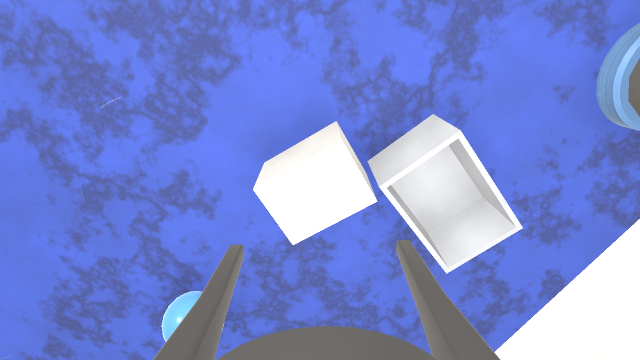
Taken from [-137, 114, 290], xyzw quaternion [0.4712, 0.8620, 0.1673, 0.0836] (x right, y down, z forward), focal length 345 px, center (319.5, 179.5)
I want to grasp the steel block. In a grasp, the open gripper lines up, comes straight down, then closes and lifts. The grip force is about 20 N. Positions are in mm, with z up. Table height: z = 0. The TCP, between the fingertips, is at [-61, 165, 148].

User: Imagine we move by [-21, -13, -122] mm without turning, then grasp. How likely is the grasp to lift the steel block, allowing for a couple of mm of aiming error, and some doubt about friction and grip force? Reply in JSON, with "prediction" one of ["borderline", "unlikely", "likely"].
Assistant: {"prediction": "unlikely"}
